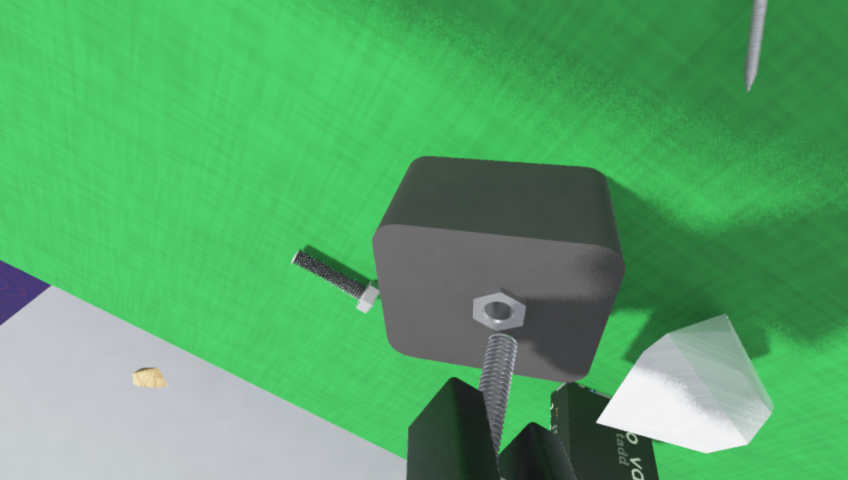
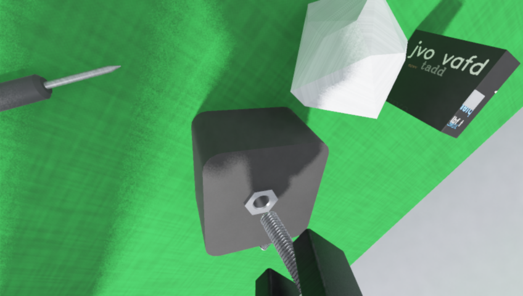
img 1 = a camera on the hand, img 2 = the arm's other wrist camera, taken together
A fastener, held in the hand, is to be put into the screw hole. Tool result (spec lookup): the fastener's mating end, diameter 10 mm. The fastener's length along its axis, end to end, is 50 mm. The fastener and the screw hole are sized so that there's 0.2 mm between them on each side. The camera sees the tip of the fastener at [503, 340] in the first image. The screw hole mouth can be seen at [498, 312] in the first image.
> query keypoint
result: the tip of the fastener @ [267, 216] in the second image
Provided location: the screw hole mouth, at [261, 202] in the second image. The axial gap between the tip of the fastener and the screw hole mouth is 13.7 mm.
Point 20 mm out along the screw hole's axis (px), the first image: [493, 357]
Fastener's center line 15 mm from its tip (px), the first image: [495, 381]
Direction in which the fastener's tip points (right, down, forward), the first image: [0.29, -0.70, 0.65]
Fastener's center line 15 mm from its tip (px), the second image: [281, 239]
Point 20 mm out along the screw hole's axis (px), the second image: [274, 228]
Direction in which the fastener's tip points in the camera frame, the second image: [-0.43, -0.58, 0.69]
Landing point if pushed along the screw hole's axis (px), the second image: [259, 199]
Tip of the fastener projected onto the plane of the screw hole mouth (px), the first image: [506, 310]
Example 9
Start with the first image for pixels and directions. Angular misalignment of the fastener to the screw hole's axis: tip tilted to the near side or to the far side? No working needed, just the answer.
Near side
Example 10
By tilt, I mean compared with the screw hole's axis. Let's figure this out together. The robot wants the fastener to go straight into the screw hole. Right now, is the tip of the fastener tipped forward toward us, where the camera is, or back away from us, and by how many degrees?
Forward toward us, 6.8 degrees.
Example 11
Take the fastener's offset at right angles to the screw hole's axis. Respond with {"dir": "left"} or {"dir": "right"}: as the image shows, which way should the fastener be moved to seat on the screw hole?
{"dir": "left"}
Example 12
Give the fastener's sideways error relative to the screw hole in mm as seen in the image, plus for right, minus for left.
+2.7 mm
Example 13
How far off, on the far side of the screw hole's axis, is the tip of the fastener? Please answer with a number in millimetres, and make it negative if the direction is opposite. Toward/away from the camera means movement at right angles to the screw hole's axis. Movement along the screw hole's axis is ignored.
-1.5
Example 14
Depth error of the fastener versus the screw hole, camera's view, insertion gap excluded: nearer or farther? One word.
nearer
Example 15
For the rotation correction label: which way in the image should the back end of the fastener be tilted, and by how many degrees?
Right, 4.4°
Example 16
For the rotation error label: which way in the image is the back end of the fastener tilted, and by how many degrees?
Left, 4.4°
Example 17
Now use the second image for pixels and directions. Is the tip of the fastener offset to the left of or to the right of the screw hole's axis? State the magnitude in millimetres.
0.3 mm left
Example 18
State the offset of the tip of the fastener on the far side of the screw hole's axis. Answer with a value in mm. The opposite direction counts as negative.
-3.1
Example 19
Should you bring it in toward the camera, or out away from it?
Out away from it
